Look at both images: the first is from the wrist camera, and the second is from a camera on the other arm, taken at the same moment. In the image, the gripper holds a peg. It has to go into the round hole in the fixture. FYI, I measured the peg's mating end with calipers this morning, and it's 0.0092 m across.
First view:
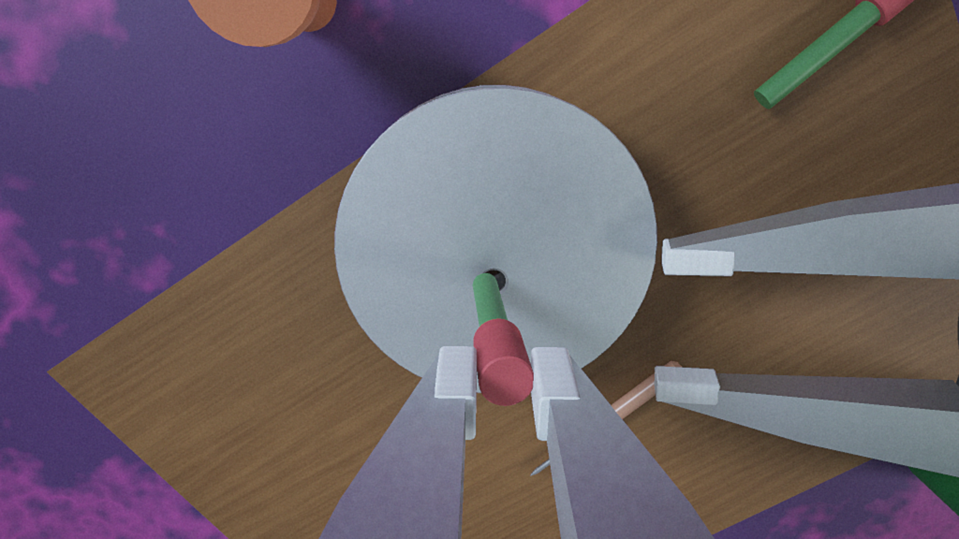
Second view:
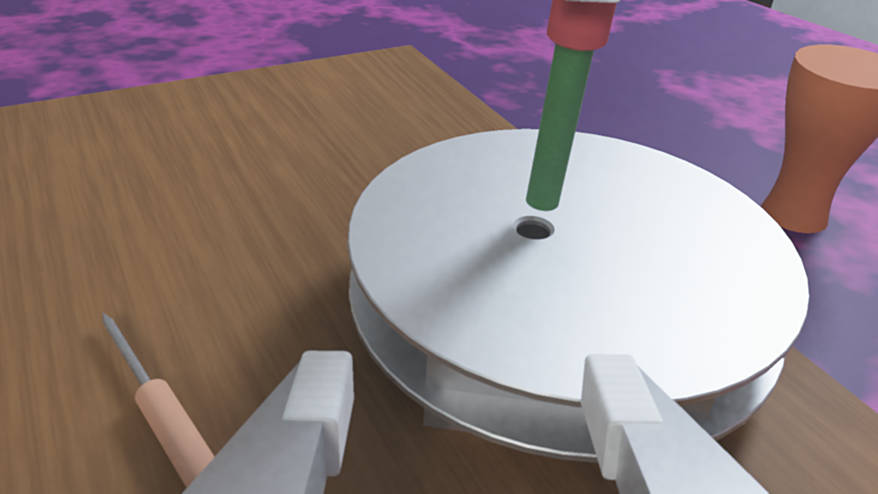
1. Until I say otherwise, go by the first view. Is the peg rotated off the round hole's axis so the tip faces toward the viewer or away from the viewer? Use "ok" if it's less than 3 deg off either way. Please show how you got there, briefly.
If it were straight, the peg would be seen about 23° from end-on
It's seen about 21° from end-on
Its tail end leans 23 - 21 = 2° toward the viewer, so its tip points away from the viewer
Answer: ok
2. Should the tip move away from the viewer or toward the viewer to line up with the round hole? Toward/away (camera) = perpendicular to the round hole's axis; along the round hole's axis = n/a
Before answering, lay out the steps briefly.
The first view: tip at (484, 284), round hole at (493, 282)
The second view: tip at (542, 201), round hole at (533, 227)
Let g be the gap along the axis, d the offset away from the first view's camera, and s the offset to the right in the first view
s ≈ -3.4 mm
In the first view it looks 0.5 mm out along the axis: 0.38 g + 0.92 d + 0.02 s = 0.5
In the second view it looks 7.4 mm out along the axis: 0.83 g - 0.12 d - 0.55 s = 7.4
Solving: g = 6.4 mm, d = -2.0 mm
Answer: away
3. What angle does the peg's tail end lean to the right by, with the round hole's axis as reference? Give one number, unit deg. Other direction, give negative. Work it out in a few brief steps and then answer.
Tip at (484, 284)
50 mm back along its center line: (498, 345)
If it were straight, that would be at (491, 351)
The difference has a component of 8.0 px to the right
At about 3.47 px/mm, that's 8.0 / 3.47 = 2.3 mm
Its tail end leans asin(2.3 / 50) = 3° that way, so its tip points to the left
Answer: 3
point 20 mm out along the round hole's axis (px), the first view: (496, 303)
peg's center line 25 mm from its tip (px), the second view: (559, 120)
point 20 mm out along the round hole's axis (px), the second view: (543, 163)
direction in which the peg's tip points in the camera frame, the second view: [-0.08, 0.77, 0.63]
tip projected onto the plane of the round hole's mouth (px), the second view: (539, 220)
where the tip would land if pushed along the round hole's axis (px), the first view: (484, 278)
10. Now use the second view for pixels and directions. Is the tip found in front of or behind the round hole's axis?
behind
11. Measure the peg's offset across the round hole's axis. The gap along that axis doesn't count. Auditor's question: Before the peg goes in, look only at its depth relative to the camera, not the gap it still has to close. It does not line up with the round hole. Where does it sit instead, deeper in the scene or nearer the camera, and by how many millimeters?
Deeper in the scene, 3.8 mm
